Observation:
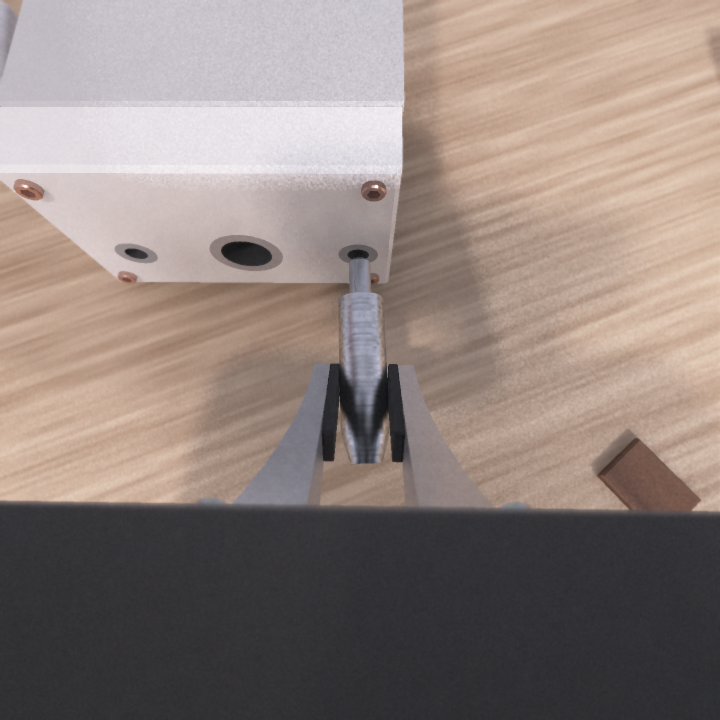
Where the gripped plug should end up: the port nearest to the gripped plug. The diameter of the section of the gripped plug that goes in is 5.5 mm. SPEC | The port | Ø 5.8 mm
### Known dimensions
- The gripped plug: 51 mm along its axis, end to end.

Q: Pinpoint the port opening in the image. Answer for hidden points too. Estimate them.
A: (358, 254)
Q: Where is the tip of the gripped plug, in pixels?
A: (359, 260)
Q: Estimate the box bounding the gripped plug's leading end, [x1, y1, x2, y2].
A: [351, 257, 366, 264]
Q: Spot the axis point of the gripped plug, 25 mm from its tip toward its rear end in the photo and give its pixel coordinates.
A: (362, 354)
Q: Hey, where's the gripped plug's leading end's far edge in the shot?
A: (359, 264)
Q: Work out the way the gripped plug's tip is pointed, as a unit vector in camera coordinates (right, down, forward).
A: [-0.03, -0.97, 0.23]
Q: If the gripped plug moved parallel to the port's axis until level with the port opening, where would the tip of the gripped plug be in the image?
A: (359, 248)
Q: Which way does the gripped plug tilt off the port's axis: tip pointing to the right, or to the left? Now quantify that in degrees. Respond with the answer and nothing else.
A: 3° left
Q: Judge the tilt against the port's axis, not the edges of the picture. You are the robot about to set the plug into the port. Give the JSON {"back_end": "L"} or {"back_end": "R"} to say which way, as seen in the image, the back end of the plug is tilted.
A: {"back_end": "R"}
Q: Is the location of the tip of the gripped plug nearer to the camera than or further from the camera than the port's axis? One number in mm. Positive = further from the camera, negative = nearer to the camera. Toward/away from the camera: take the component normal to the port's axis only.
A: -3.5
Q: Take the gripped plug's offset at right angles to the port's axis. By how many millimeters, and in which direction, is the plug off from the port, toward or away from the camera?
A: 3.5 mm toward the camera
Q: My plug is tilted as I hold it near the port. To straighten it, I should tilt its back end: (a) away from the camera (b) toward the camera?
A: b
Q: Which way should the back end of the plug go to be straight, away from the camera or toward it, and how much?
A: Toward the camera, 2 degrees.
